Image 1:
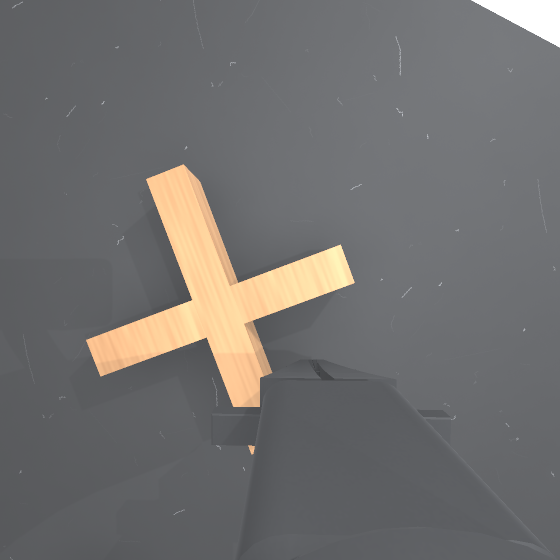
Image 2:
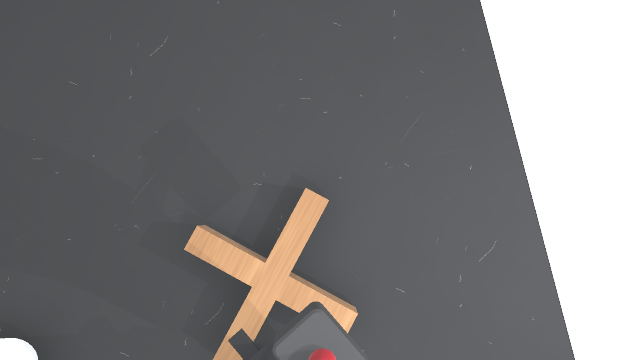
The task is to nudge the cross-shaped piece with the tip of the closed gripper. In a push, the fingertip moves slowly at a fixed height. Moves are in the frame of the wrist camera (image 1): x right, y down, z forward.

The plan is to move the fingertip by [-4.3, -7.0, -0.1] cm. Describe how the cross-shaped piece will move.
It slides, and turns counterclockwise by about 30° (seen from above).

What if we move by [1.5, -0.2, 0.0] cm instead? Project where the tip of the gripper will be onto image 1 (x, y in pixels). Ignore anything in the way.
[336, 363]

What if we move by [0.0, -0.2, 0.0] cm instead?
[311, 363]
